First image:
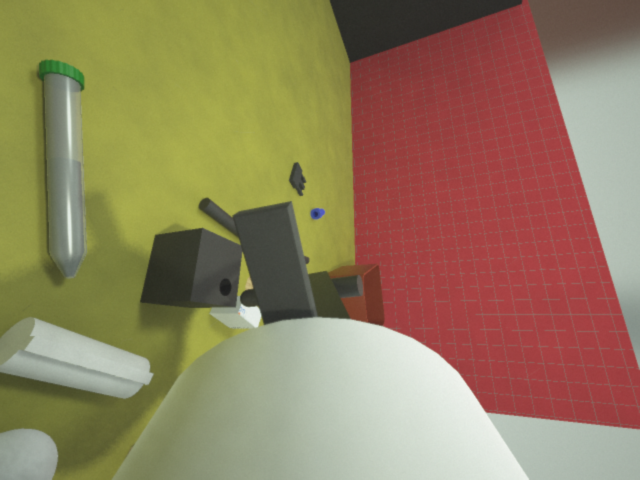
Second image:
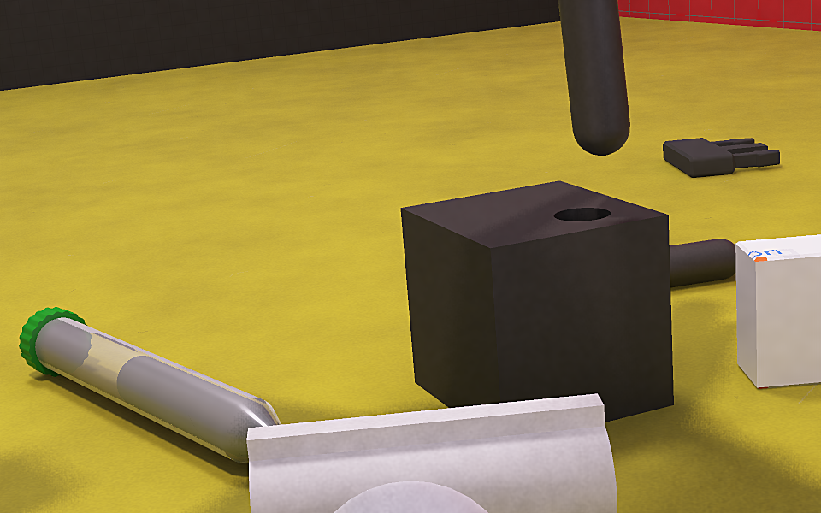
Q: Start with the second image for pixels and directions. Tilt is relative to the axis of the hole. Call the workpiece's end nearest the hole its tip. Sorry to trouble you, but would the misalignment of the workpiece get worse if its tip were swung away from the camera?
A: No
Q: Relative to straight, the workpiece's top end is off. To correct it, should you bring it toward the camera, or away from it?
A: toward
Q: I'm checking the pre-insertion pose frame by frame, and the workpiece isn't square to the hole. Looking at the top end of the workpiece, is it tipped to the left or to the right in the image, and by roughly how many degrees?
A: To the left, about 3.6°
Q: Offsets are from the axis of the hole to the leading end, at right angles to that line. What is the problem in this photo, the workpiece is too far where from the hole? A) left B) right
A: B
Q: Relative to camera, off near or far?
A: Near
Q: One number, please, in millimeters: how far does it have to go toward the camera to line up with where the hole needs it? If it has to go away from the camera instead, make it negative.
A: -6.4 mm
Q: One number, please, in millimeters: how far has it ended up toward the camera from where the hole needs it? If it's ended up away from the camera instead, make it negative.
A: +6.4 mm
